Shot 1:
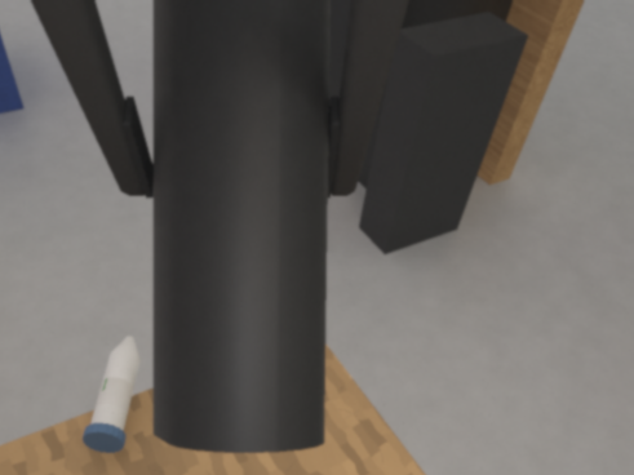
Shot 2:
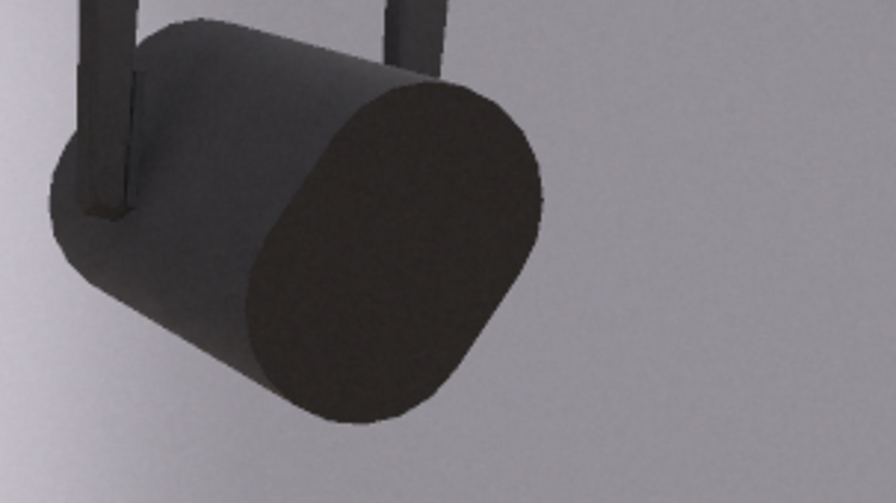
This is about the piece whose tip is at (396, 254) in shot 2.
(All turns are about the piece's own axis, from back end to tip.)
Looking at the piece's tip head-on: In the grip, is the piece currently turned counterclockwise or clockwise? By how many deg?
clockwise, 23 degrees
